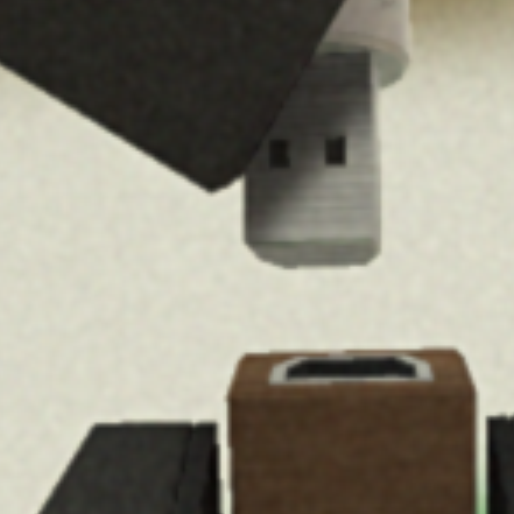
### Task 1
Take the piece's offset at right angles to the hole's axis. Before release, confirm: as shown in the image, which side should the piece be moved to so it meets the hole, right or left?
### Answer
Right

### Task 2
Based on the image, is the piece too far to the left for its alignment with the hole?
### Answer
Yes

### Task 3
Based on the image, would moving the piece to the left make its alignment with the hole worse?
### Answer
Yes

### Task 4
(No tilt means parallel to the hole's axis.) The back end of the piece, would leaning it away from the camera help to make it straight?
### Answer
No

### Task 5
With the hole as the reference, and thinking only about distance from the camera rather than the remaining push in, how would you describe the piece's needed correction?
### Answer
Further from the camera

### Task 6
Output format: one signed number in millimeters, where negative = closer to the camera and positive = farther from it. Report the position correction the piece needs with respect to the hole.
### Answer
2.9
